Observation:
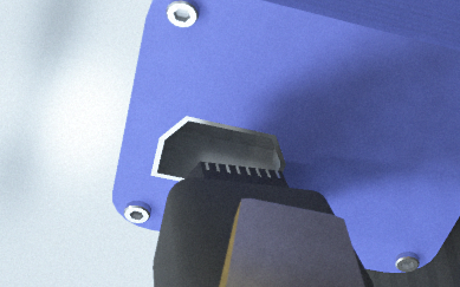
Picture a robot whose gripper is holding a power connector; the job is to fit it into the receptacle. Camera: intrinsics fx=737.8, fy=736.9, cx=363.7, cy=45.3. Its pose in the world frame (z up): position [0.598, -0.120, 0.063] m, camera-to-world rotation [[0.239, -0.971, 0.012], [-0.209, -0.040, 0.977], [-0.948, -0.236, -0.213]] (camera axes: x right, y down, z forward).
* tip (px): (232, 202)
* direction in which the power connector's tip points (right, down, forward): [-0.30, -0.25, 0.92]
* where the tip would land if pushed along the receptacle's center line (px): (236, 176)
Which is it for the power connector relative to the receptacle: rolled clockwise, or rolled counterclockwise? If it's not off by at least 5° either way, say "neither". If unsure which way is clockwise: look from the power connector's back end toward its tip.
neither
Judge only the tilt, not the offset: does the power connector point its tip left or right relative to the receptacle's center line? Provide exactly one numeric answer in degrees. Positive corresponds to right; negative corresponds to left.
-11
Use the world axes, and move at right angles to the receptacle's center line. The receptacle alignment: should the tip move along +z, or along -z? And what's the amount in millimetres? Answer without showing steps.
+z, 3.7 mm
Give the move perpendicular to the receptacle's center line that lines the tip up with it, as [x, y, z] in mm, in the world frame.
[3.4, -2.4, 3.7]
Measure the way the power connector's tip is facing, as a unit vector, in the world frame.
[0.18, 0.97, 0.15]
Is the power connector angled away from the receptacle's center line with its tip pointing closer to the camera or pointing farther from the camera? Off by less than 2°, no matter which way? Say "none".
farther
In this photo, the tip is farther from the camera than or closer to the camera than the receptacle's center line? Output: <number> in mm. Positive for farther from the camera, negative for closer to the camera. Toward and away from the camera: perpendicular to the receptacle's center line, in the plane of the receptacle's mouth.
4.5
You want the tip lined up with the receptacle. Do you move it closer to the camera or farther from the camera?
closer
